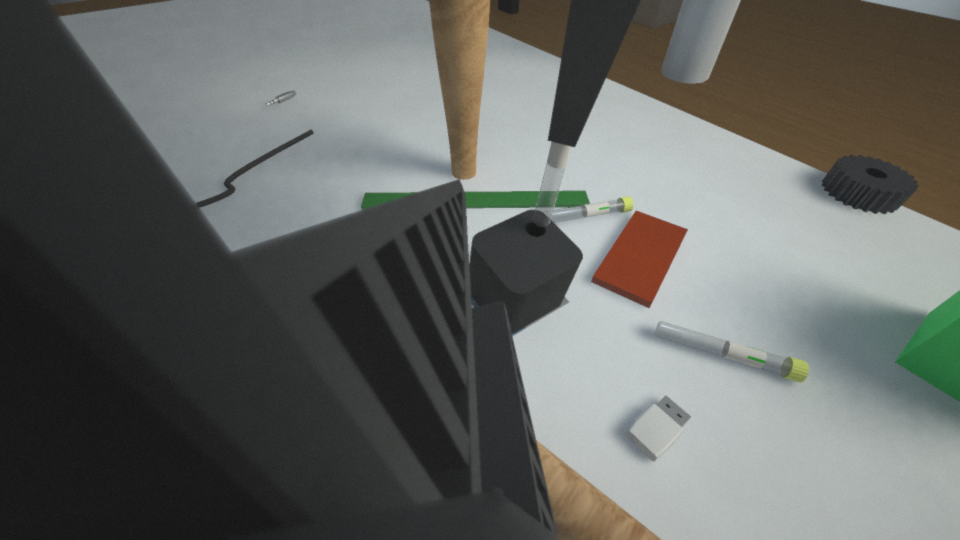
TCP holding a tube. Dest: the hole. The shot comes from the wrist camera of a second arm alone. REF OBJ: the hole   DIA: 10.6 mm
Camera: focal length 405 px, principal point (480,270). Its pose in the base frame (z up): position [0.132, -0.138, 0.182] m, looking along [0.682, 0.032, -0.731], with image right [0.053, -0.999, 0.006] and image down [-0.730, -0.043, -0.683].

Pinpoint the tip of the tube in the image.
(541,221)
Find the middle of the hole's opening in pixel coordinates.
(535,228)
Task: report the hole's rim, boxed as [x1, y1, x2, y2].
[525, 221, 544, 236]
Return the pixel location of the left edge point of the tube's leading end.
(533,220)
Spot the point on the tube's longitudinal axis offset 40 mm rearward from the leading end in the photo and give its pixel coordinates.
(558,154)
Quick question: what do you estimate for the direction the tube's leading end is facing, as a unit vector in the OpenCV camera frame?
[-0.10, 0.70, 0.71]
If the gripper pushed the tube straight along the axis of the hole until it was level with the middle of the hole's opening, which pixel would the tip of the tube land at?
(539,228)
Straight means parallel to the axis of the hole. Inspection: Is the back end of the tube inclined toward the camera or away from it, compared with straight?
The back end is inclined 8° away from the camera.
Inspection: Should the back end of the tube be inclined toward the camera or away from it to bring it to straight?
The back end should be inclined 8° toward the camera.
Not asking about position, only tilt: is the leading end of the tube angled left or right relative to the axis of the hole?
right
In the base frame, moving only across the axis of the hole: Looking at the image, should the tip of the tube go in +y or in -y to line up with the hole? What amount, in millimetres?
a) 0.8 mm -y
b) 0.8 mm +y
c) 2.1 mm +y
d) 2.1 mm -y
c
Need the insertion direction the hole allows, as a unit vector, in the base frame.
[0.11, 0.09, -0.99]
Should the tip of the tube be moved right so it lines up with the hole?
no
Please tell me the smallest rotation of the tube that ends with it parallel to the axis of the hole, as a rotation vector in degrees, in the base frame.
[0, -8, -1]
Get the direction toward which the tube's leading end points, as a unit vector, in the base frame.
[-0.03, 0.09, -1.00]
